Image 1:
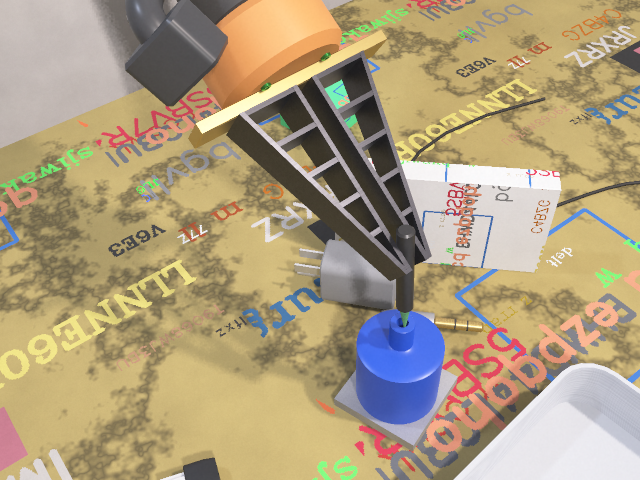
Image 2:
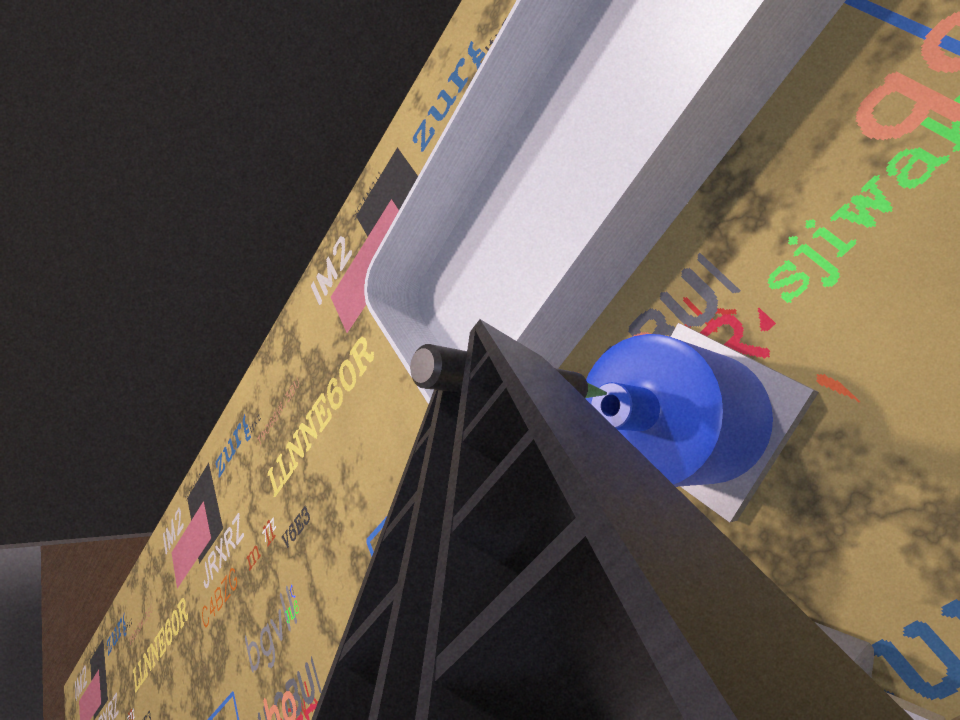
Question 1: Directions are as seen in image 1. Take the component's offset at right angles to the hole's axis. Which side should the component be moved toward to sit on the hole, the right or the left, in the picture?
left
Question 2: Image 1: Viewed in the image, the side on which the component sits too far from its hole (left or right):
Right
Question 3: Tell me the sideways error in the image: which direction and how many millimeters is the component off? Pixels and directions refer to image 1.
Right, 1.2 mm
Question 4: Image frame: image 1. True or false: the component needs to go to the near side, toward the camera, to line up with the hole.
False
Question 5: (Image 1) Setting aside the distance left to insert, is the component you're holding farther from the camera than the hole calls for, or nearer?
Nearer
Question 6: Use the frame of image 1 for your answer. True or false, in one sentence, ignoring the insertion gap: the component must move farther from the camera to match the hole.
True, it must move farther from the camera.
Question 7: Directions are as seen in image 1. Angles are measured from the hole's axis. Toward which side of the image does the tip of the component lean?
Right
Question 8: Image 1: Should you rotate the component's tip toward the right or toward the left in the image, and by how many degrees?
Toward the left, 3°
